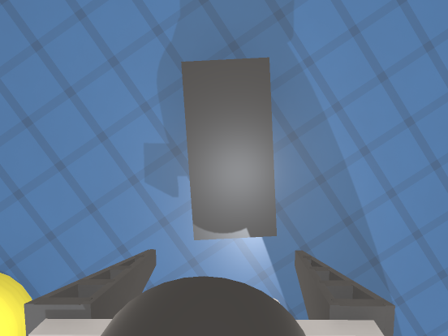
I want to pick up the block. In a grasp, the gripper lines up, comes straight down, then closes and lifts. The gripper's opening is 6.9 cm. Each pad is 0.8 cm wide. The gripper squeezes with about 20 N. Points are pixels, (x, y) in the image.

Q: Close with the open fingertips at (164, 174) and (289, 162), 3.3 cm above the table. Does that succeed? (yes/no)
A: no
